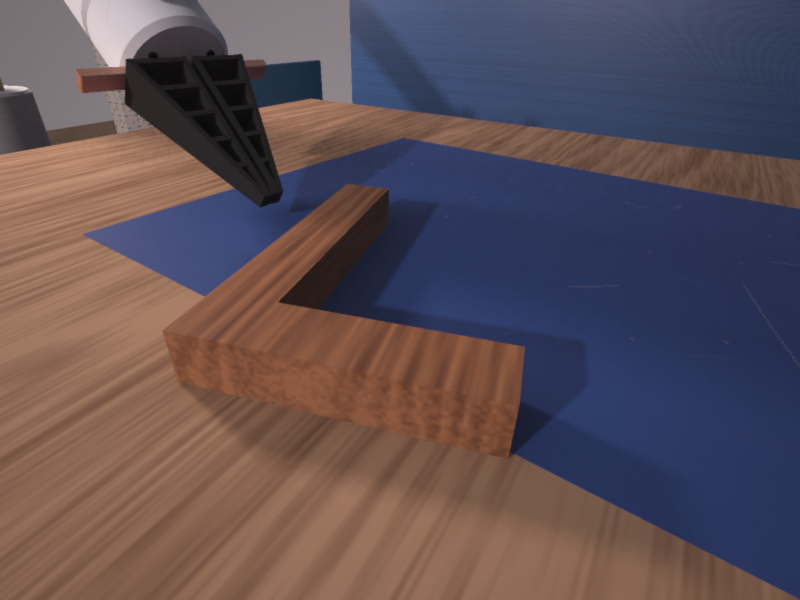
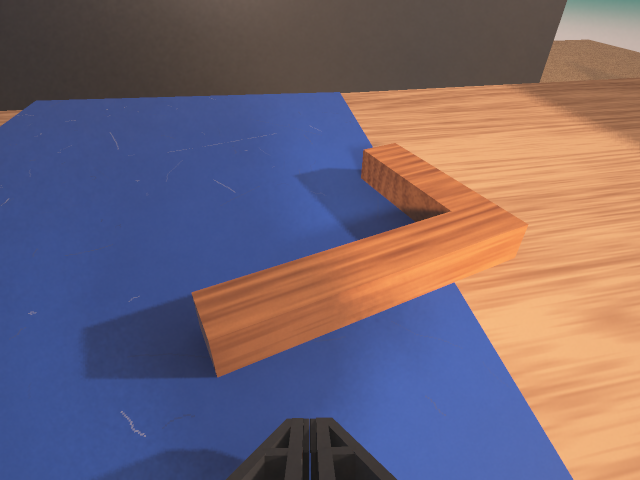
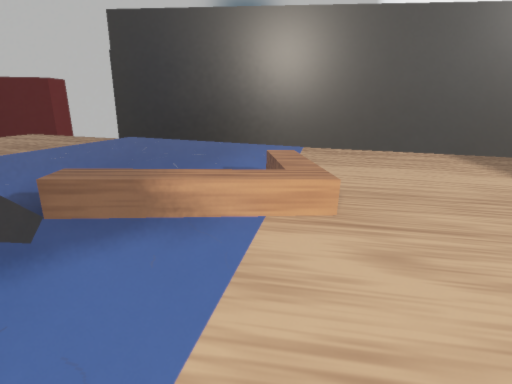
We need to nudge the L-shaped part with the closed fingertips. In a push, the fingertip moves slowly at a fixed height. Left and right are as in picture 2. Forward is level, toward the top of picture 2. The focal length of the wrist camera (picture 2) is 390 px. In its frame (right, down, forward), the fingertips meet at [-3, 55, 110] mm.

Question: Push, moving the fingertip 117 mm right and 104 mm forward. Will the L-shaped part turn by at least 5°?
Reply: No.

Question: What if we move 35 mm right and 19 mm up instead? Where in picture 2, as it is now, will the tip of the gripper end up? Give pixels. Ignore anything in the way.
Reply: [448, 397]
